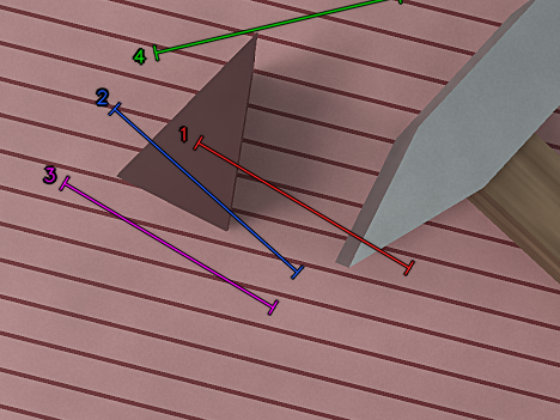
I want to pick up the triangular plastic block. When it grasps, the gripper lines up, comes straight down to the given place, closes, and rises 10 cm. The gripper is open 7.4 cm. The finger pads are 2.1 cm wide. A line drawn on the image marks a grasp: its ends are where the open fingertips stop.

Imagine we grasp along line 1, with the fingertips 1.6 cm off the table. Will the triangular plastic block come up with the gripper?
No.
